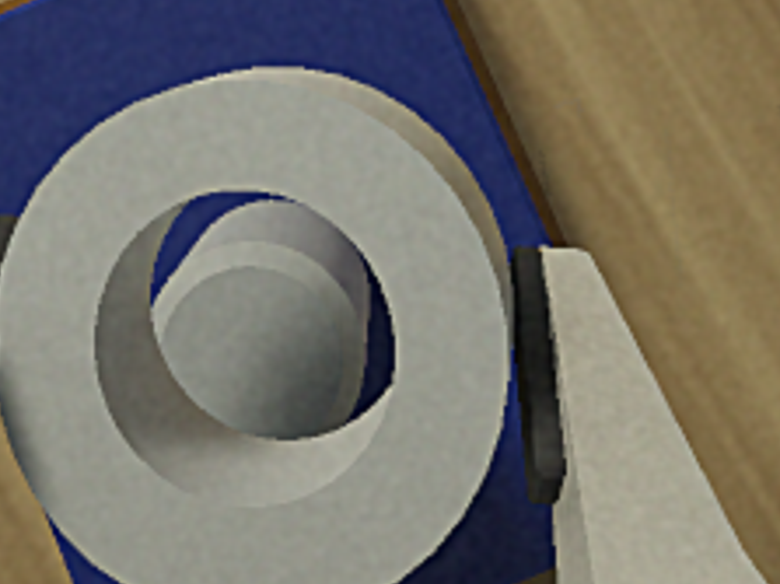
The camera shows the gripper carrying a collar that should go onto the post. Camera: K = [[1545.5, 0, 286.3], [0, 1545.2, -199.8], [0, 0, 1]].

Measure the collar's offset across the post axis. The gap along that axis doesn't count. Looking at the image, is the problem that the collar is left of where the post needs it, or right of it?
It's right of it.
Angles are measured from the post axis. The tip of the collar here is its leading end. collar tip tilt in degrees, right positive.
6
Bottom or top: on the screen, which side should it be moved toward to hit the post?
bottom
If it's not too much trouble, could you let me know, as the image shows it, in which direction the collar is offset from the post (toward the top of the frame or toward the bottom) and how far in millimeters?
Toward the top of the frame, 9.6 mm
